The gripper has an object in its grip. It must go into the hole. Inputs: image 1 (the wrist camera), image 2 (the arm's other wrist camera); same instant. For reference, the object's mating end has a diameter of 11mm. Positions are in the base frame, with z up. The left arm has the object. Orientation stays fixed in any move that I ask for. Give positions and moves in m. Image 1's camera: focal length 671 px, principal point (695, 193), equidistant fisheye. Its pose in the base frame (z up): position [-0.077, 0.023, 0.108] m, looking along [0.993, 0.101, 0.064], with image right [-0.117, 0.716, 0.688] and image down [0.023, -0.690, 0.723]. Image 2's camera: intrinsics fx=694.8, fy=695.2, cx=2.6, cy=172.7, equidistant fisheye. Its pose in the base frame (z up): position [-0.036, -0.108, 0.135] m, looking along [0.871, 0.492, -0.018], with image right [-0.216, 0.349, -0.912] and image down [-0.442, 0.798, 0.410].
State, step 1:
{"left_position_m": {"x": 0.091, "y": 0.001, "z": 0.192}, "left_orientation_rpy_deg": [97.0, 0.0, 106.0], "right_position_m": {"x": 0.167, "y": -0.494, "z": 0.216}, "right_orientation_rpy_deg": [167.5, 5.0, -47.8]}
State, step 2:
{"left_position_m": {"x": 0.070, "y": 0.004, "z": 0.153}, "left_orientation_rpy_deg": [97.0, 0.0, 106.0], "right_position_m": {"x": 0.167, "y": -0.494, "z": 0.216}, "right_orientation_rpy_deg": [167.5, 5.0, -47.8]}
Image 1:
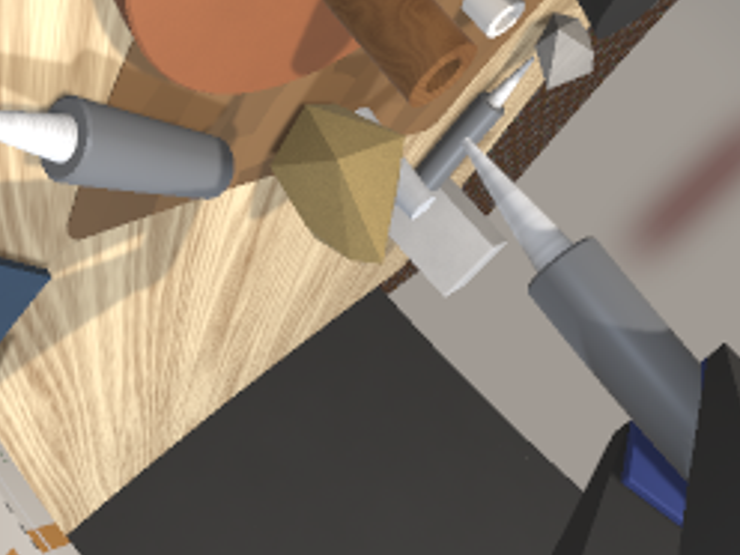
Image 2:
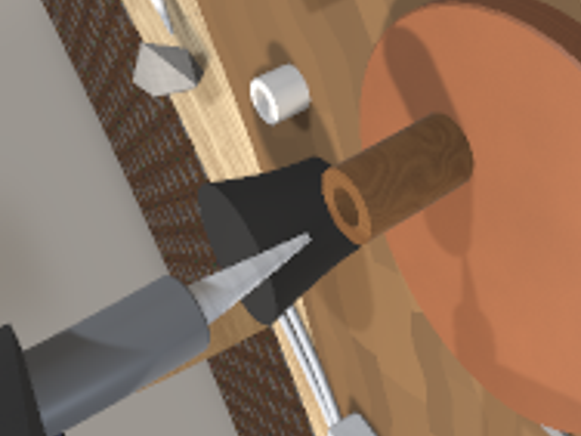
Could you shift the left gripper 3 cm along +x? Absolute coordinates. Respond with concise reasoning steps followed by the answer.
Now at {"x": 0.070, "y": 0.004, "z": 0.153}
Move by {"x": 0.030, "y": 0.000, "z": 0.000}
x: 0.070 + 0.030 = 0.100
y: 0.004 + 0.000 = 0.004
z: 0.153 + 0.000 = 0.153
Answer: {"x": 0.100, "y": 0.004, "z": 0.153}

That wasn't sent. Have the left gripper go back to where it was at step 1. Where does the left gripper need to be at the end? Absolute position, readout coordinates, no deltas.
{"x": 0.091, "y": 0.001, "z": 0.192}
